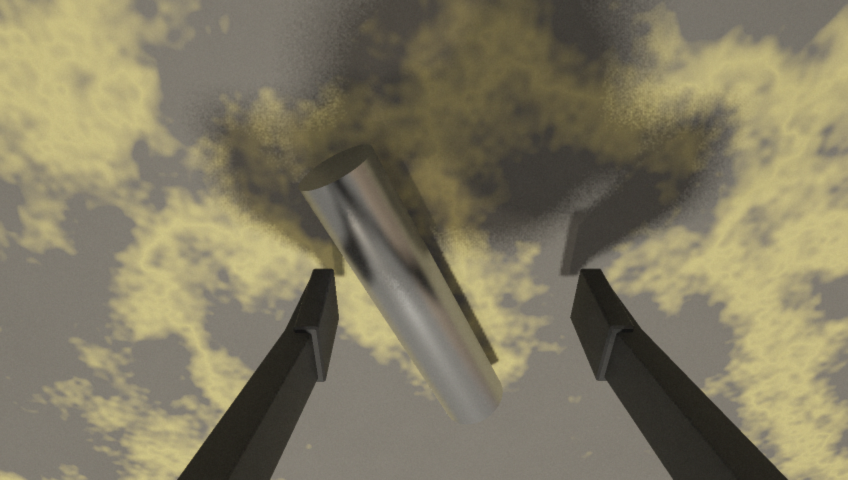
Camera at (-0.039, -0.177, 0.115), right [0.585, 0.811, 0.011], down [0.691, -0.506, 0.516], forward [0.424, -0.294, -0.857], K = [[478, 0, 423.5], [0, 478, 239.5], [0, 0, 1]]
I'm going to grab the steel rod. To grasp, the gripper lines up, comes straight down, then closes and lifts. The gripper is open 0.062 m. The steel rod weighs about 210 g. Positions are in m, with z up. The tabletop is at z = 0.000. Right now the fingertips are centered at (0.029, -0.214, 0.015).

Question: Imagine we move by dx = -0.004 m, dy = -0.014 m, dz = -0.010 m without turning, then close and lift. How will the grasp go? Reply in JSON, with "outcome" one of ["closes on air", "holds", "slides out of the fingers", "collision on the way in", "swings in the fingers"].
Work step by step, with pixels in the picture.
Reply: Open fingertips: (297, 285) and (515, 285)
Their height above the table: 0.005 m
Way in: clear.
The fingers overlap it by 0.015 m from their tips.
Width at the pads: 0.028 m
Once gripped, the pads press on it head-on.
Weight: about 210 g
Center of mass: (415, 299), 0.001 m horizontally from the middle of where it's gripped
The pads can hold that.
Answer: {"outcome": "holds"}

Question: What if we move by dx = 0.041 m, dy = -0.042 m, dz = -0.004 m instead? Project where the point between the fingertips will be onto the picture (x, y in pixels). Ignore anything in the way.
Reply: (417, 426)
